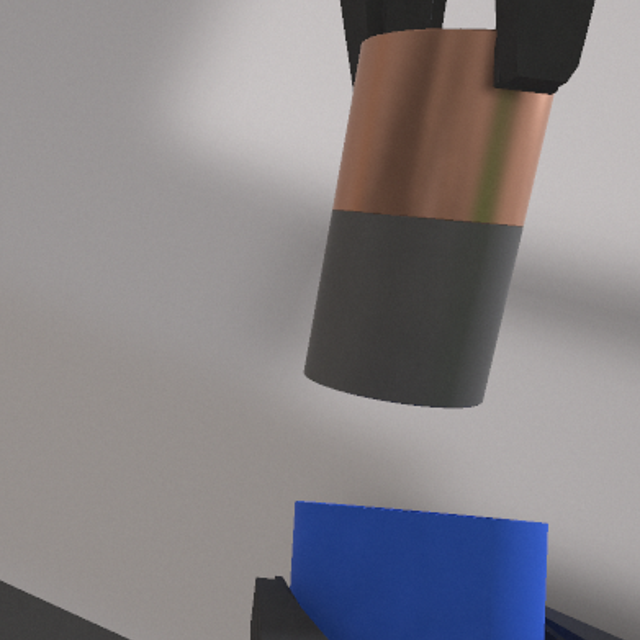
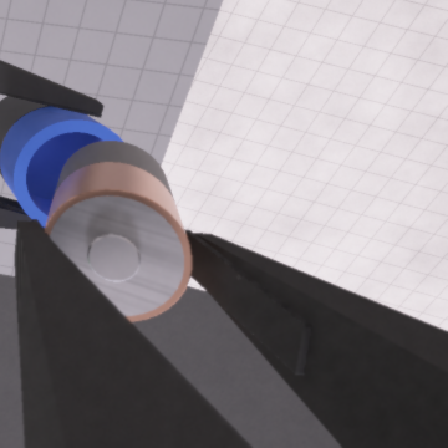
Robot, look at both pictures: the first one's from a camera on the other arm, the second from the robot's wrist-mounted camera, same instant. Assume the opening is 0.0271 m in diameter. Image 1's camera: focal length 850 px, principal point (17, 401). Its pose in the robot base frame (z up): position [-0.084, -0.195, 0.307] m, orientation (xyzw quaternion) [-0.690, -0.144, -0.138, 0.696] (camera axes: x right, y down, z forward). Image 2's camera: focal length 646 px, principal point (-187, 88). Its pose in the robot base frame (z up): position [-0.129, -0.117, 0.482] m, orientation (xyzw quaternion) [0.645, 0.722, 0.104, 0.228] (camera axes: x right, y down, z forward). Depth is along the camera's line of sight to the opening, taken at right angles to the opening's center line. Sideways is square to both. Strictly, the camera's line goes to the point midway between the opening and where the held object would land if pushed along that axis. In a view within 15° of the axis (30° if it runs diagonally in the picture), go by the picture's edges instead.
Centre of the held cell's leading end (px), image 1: (389, 387)
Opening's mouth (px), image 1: (414, 511)
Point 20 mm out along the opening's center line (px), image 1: (420, 379)
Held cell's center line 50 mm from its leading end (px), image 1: (459, 44)
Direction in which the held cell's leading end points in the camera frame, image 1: [-0.09, 0.96, 0.25]
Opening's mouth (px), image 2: (74, 177)
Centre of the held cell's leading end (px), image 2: (112, 189)
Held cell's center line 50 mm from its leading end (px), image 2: (113, 256)
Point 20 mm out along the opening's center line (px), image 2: (97, 200)
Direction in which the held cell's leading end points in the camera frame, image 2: [0.41, -0.11, 0.90]
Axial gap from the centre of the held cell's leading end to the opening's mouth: 18.9 mm
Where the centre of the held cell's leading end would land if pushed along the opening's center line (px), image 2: (88, 169)
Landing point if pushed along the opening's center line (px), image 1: (383, 508)
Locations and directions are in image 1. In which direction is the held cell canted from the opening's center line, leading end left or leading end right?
Left
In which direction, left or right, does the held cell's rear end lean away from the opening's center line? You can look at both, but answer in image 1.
Right
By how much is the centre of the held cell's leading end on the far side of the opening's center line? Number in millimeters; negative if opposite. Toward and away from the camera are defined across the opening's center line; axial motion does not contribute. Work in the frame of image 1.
1.9
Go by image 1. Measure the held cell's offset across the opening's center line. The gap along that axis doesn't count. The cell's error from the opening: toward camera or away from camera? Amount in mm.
Away from camera, 1.9 mm.
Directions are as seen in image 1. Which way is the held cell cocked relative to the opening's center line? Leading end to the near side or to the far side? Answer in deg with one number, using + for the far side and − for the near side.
17.3
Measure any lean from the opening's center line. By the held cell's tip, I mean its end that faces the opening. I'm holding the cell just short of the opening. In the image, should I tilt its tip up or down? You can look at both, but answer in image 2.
Up
